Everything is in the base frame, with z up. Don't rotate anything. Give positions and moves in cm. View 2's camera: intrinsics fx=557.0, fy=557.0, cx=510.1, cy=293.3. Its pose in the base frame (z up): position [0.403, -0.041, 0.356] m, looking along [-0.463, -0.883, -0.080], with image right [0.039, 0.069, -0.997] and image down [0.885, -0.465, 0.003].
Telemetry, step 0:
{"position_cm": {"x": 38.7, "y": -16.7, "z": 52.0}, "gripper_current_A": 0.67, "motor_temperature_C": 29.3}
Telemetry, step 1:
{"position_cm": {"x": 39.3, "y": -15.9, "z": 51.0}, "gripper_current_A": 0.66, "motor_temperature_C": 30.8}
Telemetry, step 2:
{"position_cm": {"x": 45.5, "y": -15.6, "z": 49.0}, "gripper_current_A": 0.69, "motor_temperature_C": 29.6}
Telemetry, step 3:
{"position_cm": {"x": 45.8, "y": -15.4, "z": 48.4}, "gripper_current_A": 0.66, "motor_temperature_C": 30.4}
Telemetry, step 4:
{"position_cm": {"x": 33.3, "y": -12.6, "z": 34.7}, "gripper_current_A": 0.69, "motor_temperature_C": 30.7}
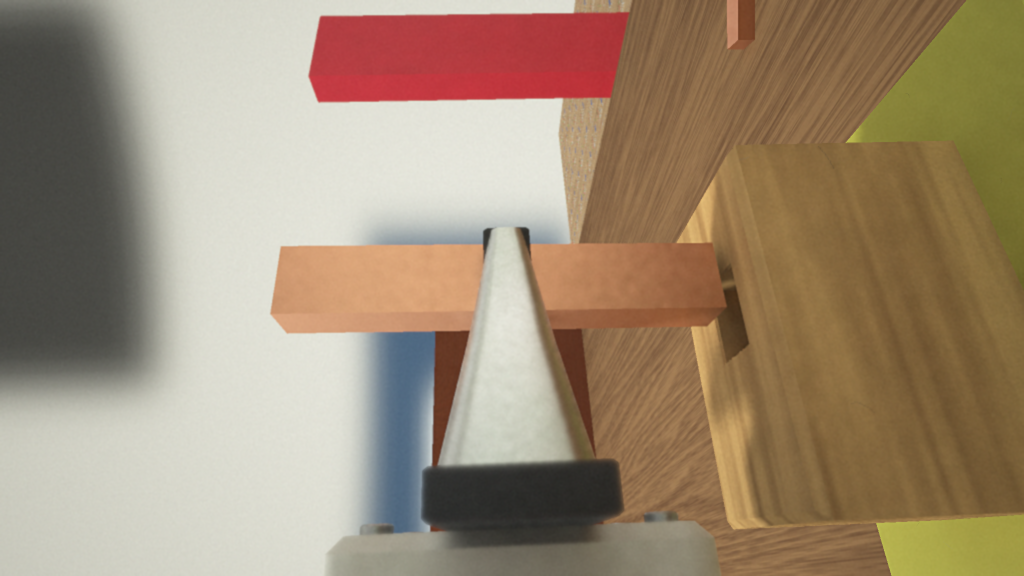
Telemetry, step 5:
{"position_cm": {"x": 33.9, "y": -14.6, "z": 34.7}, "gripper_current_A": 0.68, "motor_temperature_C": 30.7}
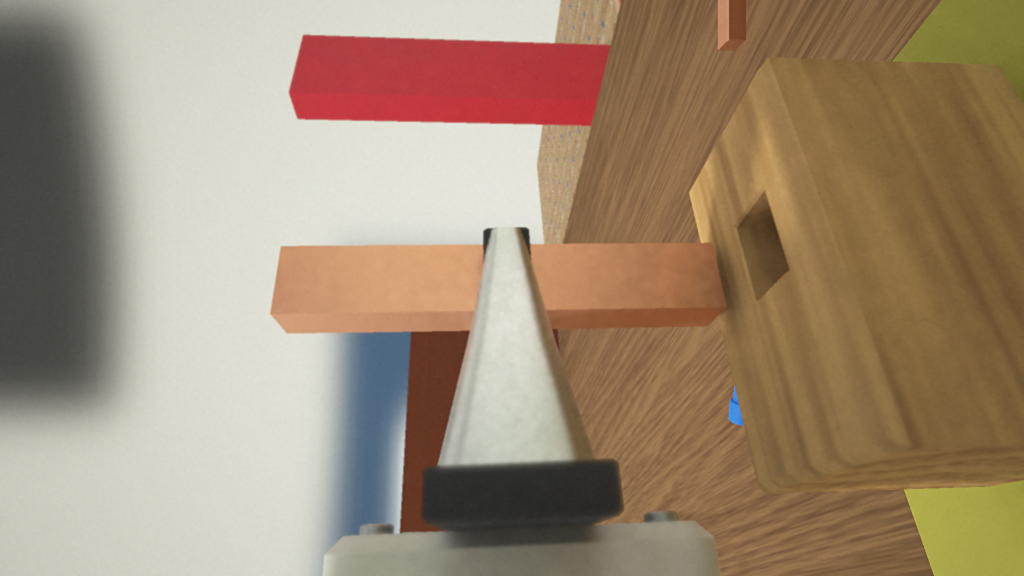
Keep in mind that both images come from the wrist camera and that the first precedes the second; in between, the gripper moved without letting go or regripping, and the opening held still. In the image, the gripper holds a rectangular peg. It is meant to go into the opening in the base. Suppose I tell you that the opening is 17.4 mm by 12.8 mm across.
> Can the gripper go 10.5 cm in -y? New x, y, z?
{"x": 33.9, "y": -25.1, "z": 34.7}
